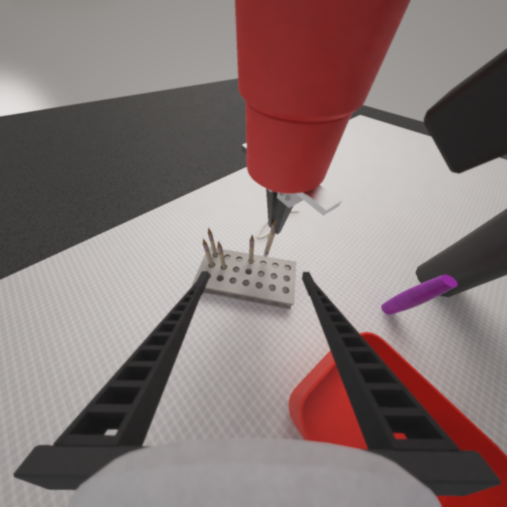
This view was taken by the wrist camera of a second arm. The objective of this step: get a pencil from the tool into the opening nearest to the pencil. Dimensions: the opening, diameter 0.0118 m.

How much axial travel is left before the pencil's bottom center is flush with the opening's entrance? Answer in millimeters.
Hard to tell at this size: probably 16 to 46 mm. A closer look would settle it.
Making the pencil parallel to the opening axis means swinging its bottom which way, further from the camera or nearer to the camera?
nearer
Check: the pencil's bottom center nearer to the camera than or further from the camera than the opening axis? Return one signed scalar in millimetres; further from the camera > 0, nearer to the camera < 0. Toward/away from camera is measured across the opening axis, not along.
+2
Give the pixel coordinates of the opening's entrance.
(263,263)
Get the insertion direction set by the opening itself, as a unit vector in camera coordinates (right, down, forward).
[-0.04, 0.55, 0.83]
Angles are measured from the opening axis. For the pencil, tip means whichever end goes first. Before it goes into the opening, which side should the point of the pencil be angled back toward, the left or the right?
It should be angled back toward the right.
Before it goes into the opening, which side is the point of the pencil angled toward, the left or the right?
It's angled toward the left.
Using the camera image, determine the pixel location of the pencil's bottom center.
(265,255)
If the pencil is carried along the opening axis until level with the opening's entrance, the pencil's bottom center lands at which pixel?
(264,262)
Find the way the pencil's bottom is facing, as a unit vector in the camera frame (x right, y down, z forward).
[-0.10, 0.47, 0.88]
